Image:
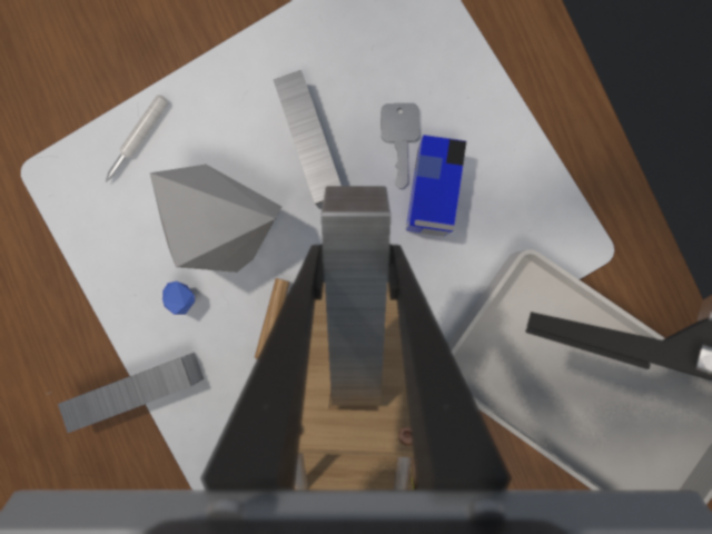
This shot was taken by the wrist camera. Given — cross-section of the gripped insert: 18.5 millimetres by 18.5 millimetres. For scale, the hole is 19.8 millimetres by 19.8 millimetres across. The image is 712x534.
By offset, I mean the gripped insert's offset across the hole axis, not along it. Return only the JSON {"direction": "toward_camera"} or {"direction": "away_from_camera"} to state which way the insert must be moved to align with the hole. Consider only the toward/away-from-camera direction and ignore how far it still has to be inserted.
{"direction": "away_from_camera"}
